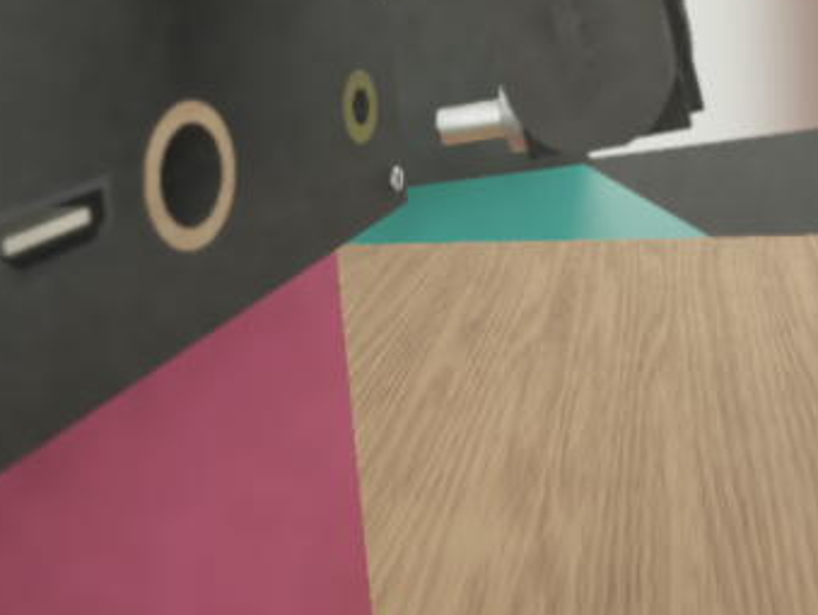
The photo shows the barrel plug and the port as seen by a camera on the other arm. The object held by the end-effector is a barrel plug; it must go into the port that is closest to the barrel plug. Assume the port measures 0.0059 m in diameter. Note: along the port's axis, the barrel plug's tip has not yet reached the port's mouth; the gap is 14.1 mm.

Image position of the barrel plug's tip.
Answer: (437, 127)

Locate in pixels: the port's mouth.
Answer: (360, 106)

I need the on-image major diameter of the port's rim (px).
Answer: 37

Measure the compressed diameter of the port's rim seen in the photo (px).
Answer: 17

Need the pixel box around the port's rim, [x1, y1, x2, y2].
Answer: [352, 88, 368, 125]

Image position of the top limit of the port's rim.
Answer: (360, 88)

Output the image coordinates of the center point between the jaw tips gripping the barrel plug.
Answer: (619, 134)

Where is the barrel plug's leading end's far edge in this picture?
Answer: (441, 127)

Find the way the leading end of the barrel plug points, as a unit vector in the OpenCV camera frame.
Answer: [-0.95, 0.17, 0.25]

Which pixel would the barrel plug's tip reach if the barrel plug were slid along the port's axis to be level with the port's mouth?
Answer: (353, 128)

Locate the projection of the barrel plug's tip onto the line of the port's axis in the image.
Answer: (443, 104)

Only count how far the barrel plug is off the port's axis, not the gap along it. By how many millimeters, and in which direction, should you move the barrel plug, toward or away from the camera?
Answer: 3 mm away from the camera

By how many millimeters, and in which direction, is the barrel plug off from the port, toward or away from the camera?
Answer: 3 mm toward the camera

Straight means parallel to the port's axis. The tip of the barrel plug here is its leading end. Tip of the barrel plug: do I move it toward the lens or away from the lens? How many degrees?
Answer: Away from the lens, 7°

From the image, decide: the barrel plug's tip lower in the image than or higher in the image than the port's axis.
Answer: Lower

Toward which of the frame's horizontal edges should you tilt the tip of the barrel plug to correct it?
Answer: Toward the top edge
